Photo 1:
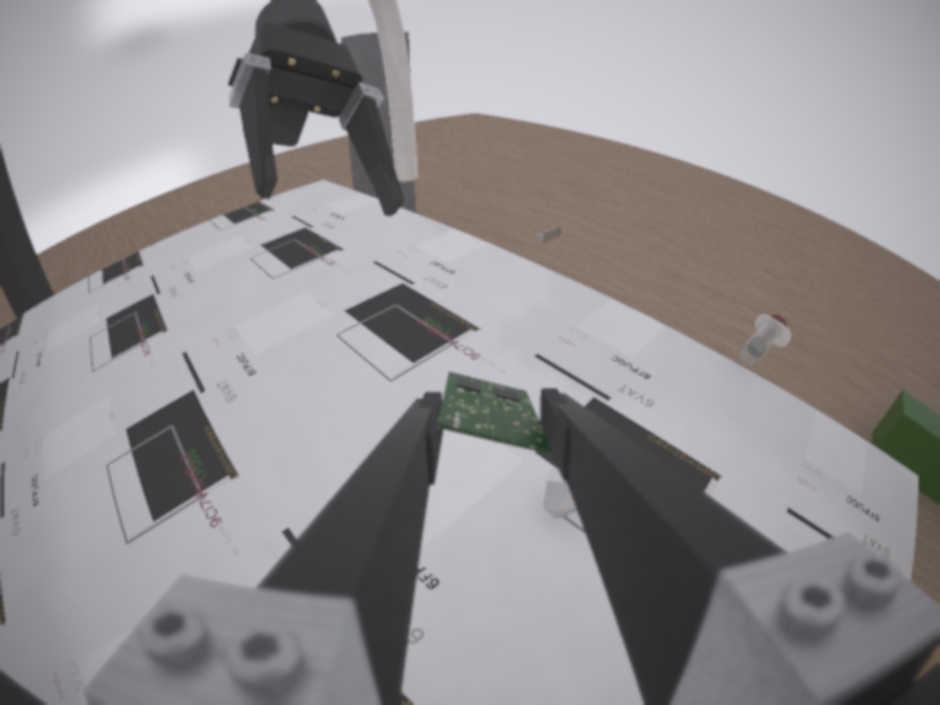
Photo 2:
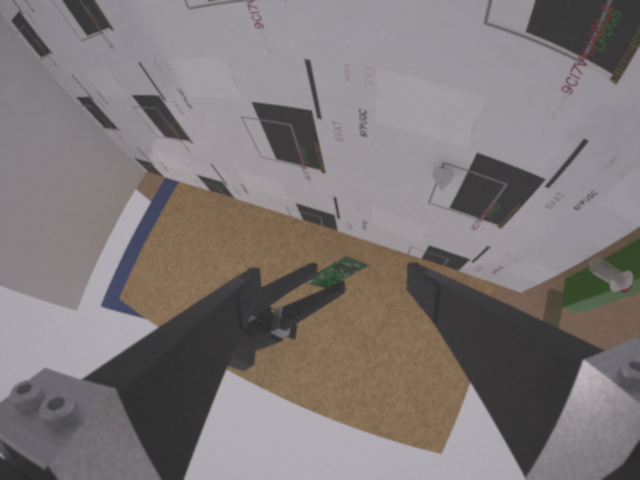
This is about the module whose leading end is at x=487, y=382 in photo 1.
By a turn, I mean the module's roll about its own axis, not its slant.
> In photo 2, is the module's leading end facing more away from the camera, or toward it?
Toward
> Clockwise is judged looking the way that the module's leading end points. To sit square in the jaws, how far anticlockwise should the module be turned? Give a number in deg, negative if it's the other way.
16
